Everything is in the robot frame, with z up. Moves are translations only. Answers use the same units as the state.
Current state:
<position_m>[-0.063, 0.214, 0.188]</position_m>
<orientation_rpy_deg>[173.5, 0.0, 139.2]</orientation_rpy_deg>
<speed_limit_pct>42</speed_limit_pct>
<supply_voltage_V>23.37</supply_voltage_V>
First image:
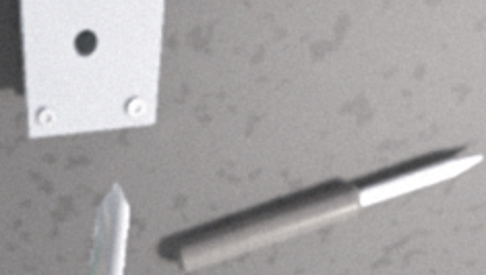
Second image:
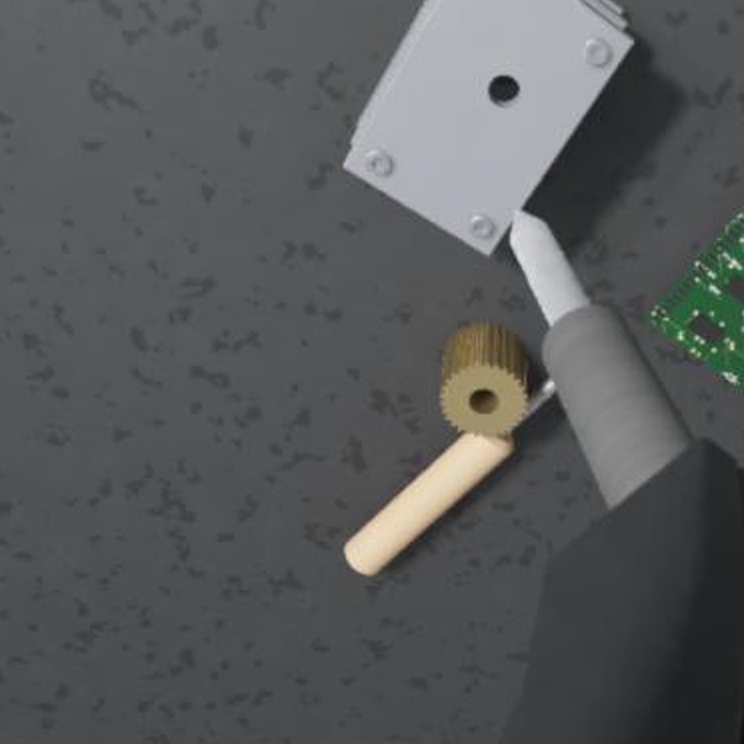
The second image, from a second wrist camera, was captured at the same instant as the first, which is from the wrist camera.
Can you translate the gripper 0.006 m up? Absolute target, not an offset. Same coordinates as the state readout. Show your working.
Now at [-0.063, 0.214, 0.188]
Move by [0.000, 0.000, 0.006]
x: -0.063 + 0.000 = -0.063
y: 0.214 + 0.000 = 0.214
z: 0.188 + 0.006 = 0.194
So: [-0.063, 0.214, 0.194]
